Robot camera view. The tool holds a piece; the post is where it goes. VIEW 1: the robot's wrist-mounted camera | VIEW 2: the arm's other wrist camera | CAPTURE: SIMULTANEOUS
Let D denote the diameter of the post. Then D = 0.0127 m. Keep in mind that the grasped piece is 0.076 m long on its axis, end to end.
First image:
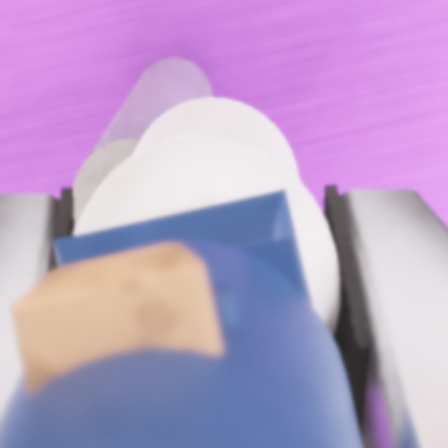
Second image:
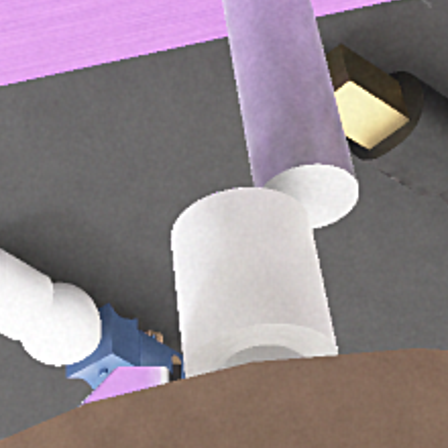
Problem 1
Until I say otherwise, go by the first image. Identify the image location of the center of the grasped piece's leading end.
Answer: [213, 183]
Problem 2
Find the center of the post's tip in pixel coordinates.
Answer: [131, 202]
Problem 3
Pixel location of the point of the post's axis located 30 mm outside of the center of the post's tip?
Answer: [92, 300]
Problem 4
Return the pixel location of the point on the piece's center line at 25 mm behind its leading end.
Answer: [204, 258]
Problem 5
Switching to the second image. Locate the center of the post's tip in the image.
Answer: [308, 198]
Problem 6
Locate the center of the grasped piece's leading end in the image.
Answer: [240, 230]
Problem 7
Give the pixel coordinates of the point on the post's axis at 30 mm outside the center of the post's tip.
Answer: [355, 421]
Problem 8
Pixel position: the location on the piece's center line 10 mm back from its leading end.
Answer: [251, 299]
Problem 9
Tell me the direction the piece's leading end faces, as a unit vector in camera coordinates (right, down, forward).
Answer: [-0.09, -0.69, 0.72]
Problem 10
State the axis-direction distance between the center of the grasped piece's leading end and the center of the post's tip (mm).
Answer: 2.4
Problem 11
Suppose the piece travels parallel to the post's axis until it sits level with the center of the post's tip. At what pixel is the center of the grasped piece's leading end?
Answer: [238, 215]
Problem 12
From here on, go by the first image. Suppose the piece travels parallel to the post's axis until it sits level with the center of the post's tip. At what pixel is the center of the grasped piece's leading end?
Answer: [214, 178]
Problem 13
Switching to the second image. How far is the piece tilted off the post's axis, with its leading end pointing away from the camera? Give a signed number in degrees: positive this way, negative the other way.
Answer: 0
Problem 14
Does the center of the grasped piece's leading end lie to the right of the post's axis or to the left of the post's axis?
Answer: left
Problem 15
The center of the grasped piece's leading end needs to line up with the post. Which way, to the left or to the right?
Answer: right
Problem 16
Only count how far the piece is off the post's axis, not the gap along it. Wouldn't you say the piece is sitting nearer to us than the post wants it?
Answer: No
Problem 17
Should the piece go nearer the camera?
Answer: Yes
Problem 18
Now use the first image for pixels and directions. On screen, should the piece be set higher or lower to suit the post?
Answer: lower
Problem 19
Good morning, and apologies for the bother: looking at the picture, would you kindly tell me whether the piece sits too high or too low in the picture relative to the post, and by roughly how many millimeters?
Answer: Too high, by 2.5 mm
